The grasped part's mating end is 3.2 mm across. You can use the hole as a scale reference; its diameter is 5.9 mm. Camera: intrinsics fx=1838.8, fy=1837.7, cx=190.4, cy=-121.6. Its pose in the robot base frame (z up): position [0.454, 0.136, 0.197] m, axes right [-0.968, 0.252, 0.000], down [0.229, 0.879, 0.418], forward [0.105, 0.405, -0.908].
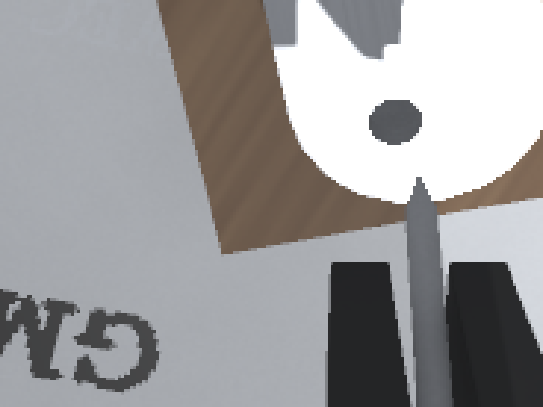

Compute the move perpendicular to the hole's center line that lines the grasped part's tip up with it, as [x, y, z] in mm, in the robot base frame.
[1.3, 0.5, 0.0]

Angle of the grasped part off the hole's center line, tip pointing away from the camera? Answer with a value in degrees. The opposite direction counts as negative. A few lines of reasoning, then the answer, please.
If it were straight, the grasped part would be seen about 35° from end-on
It's seen about 44° from end-on
Its rear end leans 44 - 35 = 9° further from the camera, so its tip points nearer to the camera
Final answer: -9

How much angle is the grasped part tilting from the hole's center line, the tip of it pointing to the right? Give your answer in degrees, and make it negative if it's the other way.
5

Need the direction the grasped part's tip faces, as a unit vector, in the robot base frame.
[-0.10, -0.16, -0.98]

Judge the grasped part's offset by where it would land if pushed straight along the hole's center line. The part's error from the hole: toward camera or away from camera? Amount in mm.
Toward camera, 0.6 mm.

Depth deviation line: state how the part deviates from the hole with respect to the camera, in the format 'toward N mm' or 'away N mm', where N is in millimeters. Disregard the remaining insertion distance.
toward 0.6 mm

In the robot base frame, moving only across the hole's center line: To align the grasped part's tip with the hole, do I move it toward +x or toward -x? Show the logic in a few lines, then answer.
Move to the right ≈ -1.3 mm, along [-1.00, 0.05, 0.00]
Move further from the camera ≈ 0.6 mm, along [0.05, 1.00, 0.00]
x: -1.3 × -1.0 + 0.6 × 0.05 = 1.3 mm
Final answer: +x

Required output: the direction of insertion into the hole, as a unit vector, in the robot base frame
[0.00, 0.00, -1.00]

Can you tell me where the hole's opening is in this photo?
[395, 121]

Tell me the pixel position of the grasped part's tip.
[418, 177]

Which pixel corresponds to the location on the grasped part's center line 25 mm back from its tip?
[432, 371]

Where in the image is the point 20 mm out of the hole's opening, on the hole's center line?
[416, 230]

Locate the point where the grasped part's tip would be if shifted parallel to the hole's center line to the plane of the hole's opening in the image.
[406, 114]
